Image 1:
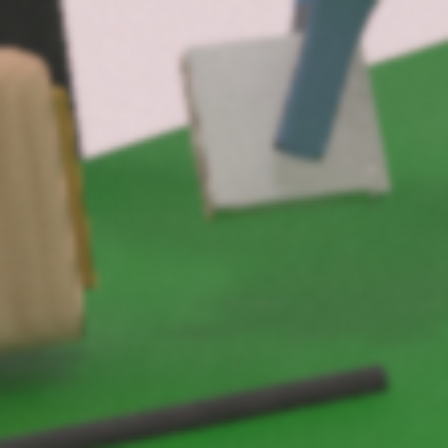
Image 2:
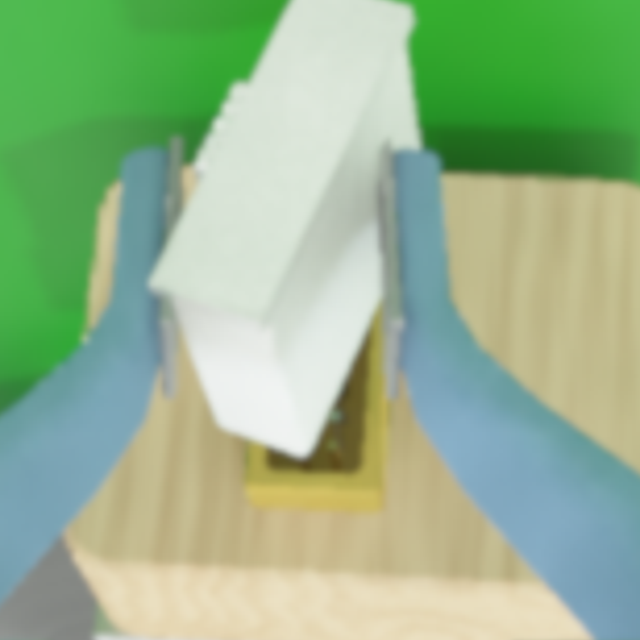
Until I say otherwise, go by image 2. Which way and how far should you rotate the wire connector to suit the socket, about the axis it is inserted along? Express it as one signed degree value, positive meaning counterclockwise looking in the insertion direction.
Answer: +19°
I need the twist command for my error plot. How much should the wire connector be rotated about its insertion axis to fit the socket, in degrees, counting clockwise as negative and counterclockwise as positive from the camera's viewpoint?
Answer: 19°
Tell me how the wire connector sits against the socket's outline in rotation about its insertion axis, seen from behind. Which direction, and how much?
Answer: Clockwise, 19 degrees
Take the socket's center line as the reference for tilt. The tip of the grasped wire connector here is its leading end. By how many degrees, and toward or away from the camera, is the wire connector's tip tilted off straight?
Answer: 2 degrees, toward the camera.
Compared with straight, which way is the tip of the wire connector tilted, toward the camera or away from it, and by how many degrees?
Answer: Toward the camera, 2°
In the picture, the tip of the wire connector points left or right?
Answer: right
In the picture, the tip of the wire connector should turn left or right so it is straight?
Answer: left
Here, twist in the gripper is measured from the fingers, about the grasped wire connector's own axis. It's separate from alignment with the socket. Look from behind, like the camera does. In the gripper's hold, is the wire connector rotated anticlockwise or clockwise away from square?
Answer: It's rotated clockwise by 24 degrees.
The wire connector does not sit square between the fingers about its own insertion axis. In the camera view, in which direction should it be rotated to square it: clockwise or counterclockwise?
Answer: Counterclockwise
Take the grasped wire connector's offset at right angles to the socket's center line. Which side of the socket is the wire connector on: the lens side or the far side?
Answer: the lens side
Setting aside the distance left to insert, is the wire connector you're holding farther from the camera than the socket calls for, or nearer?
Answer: Nearer
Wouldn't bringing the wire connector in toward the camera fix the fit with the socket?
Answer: No
